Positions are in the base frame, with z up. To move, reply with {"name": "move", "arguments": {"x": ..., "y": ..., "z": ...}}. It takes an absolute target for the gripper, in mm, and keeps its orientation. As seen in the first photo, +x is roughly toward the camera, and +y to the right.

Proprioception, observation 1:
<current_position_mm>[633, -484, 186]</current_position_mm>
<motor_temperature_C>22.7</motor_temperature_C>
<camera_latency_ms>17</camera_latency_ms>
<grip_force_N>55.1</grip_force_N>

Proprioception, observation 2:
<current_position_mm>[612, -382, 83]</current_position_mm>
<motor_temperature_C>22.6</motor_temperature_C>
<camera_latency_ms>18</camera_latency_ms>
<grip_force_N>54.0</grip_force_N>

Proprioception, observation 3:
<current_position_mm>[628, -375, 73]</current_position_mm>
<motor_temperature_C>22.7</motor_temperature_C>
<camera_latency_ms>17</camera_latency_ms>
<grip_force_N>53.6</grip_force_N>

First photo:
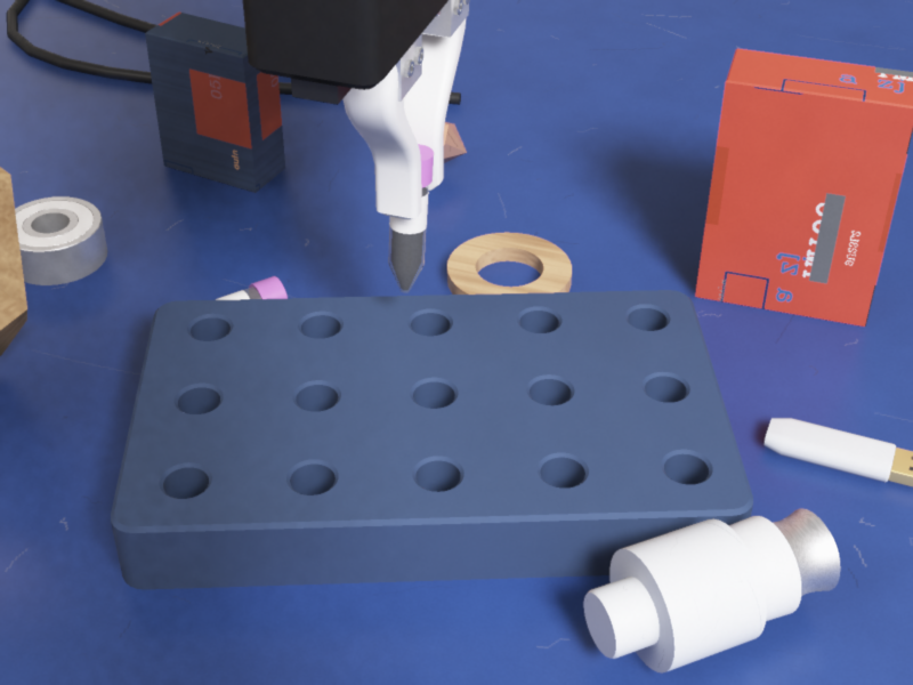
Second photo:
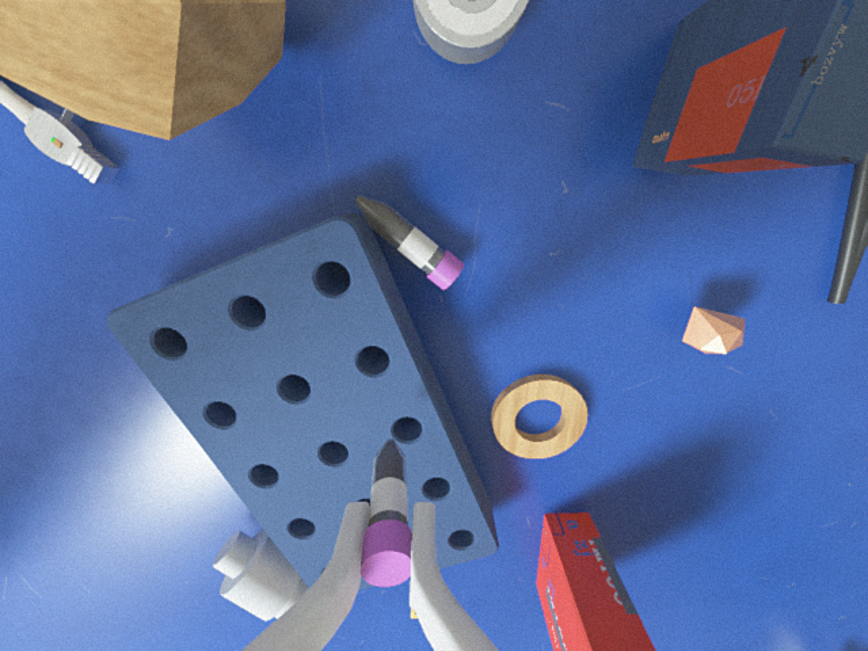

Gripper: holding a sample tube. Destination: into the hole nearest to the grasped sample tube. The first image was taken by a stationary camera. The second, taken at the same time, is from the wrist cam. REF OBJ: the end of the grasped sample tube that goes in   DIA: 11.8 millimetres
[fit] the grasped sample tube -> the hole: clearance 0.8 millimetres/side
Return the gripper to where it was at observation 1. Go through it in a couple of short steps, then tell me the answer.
Now at [628, -375, 73]
Move by [5, -109, 113]
x: 628 + 5 = 633
y: -375 - 109 = -484
z: 73 + 113 = 186
=> {"name": "move", "arguments": {"x": 633, "y": -484, "z": 186}}
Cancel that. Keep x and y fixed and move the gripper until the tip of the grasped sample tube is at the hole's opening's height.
{"name": "move", "arguments": {"x": 628, "y": -375, "z": 58}}
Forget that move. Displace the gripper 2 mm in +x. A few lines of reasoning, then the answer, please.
Now at [628, -375, 73]
Move by [2, 0, 0]
x: 628 + 2 = 630
y: -375 + 0 = -375
z: 73 + 0 = 73
=> {"name": "move", "arguments": {"x": 630, "y": -375, "z": 73}}
